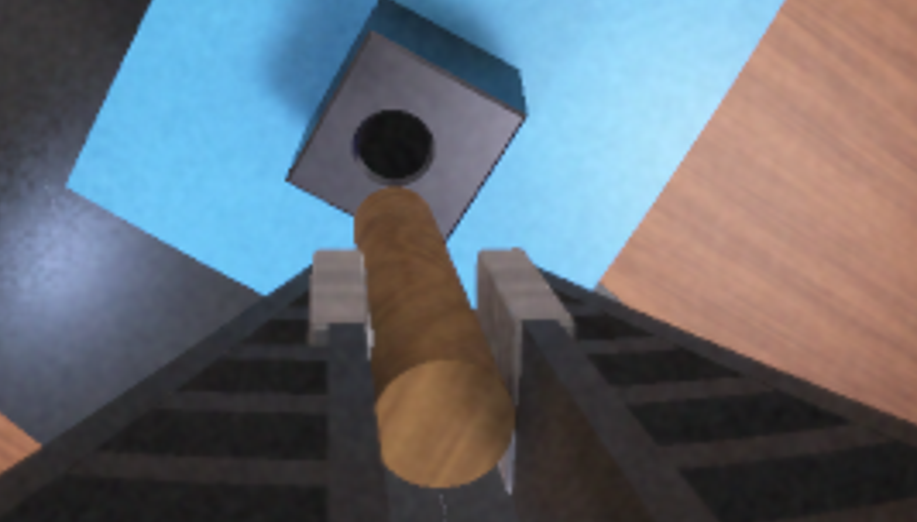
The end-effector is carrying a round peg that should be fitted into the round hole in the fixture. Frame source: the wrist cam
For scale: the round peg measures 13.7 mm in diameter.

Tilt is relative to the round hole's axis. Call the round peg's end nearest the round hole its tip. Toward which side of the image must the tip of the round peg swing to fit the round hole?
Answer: Right

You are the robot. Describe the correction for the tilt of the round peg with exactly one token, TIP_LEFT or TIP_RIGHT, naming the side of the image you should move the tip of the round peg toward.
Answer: TIP_RIGHT

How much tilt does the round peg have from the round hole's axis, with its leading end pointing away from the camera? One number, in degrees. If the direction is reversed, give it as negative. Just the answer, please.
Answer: +13

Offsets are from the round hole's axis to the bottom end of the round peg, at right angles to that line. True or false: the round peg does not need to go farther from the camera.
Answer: False

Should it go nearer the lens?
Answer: No

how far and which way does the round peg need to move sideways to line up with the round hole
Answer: 2.3 mm left
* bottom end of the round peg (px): (393, 226)
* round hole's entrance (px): (393, 148)
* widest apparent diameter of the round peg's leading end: 81 px
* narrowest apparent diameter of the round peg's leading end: 77 px
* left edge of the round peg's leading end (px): (353, 220)
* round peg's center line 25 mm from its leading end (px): (404, 268)
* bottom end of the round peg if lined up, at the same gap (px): (379, 233)
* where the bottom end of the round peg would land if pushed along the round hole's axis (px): (405, 142)
